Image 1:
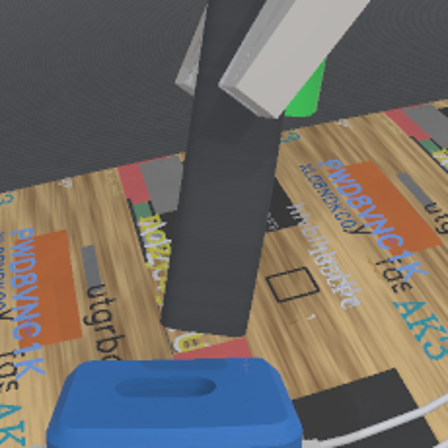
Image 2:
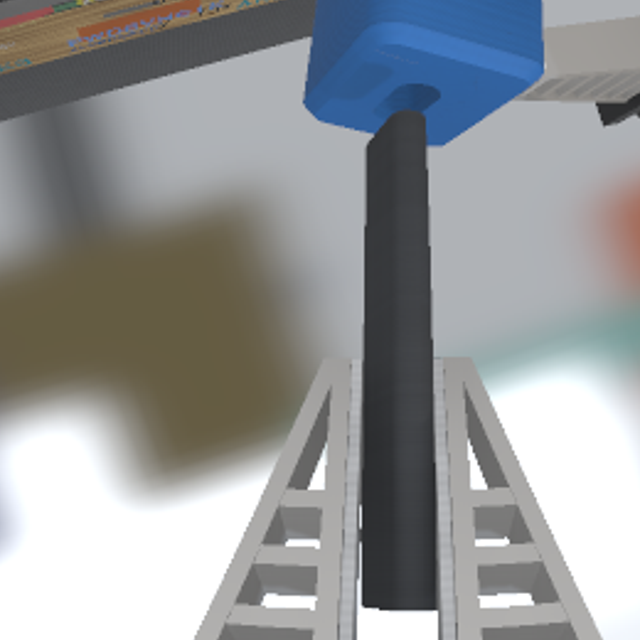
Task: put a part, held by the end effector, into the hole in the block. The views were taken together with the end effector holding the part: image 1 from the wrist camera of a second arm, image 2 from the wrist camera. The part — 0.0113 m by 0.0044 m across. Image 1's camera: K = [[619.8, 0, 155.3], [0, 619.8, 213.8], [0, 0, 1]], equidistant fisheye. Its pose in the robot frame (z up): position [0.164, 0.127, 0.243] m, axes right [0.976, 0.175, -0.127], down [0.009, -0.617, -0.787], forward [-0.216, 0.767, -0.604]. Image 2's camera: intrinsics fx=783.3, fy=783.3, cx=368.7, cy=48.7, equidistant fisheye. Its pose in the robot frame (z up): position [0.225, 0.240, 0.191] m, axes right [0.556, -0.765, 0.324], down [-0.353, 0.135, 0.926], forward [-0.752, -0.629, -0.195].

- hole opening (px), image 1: [165, 387]
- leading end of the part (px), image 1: [203, 327]
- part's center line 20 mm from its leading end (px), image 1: [228, 174]
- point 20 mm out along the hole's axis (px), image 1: [161, 233]
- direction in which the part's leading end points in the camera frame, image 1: [-0.14, 0.97, 0.17]
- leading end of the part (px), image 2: [395, 134]
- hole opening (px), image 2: [406, 103]
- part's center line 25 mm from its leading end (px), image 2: [396, 336]
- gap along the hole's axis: 6.8 mm
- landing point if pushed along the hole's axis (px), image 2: [399, 83]
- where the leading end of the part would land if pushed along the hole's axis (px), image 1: [203, 375]

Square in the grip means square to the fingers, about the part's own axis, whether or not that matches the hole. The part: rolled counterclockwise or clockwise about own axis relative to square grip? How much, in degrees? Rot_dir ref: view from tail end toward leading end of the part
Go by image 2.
24.2° clockwise

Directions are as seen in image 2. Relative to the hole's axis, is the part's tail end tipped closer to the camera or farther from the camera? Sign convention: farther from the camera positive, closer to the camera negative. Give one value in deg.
-8.7

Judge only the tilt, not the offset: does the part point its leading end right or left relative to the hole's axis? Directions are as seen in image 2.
left

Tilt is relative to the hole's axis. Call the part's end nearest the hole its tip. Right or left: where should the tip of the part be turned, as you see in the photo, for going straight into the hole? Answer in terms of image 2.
right

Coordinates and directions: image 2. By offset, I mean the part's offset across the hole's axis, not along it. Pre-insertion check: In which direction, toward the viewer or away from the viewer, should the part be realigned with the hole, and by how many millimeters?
Away from the viewer, 5.9 mm

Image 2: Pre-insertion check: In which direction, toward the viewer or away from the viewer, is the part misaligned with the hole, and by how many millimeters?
Toward the viewer, 5.9 mm

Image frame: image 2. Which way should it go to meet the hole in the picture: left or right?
Right

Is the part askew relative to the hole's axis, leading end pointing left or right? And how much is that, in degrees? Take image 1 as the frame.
9.7° left
